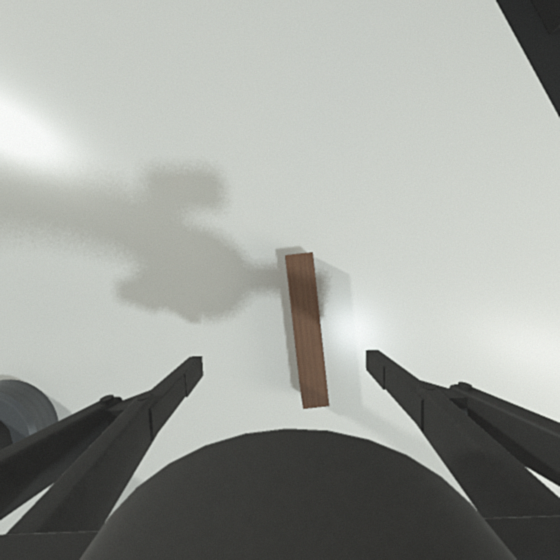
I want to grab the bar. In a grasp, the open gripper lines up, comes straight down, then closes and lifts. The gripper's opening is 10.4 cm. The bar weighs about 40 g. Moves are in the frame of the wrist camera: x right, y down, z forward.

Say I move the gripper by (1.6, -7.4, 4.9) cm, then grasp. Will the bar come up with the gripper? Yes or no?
Yes
